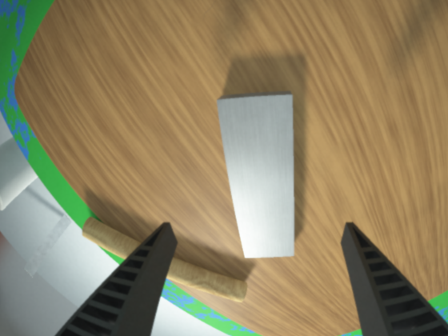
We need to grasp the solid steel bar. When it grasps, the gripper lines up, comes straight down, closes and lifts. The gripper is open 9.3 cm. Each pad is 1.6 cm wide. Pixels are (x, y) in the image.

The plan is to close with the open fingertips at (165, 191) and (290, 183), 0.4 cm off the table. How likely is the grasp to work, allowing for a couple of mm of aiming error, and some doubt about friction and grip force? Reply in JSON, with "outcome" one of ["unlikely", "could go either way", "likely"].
{"outcome": "could go either way"}
